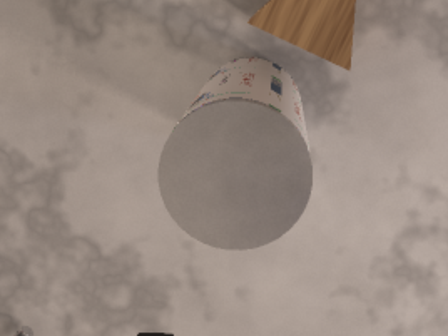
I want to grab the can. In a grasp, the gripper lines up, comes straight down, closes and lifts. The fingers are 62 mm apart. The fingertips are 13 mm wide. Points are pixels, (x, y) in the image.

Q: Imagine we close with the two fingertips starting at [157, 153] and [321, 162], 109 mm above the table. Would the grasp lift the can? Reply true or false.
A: true
